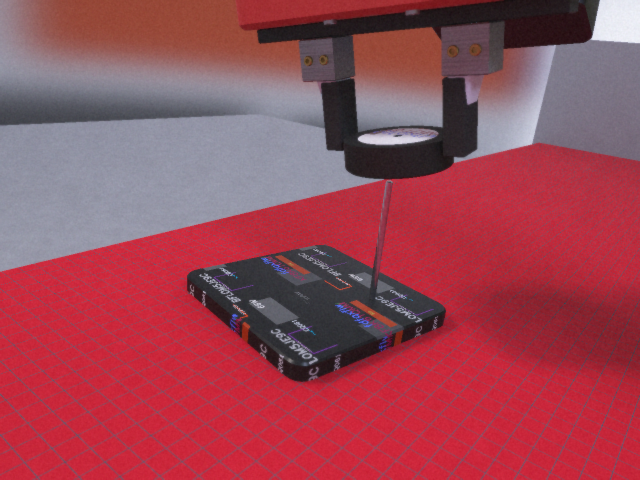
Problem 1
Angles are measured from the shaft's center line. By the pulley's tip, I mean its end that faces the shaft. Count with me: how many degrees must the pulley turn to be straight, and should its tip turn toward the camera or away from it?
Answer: 3 degrees, toward the camera.

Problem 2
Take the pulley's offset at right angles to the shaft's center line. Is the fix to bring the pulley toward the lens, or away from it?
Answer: Away from the lens, 20.7 mm.

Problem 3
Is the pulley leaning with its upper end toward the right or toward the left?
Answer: Its upper end is leaning toward the left.

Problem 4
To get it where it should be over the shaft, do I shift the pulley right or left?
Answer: left
